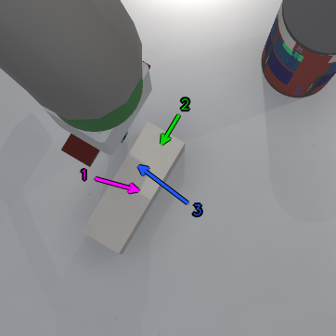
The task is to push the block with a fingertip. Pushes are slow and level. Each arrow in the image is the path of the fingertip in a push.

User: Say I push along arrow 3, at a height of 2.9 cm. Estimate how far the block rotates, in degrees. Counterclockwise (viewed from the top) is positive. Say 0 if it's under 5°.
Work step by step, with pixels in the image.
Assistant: The push goes from [187, 202] to [139, 166].
In the image, it goes mostly left.
The center of mass is at [134, 189].
The push's line passes above the center of mass.
Pushing left, above the center of mass, turns it counterclockwise.
Answer: 26
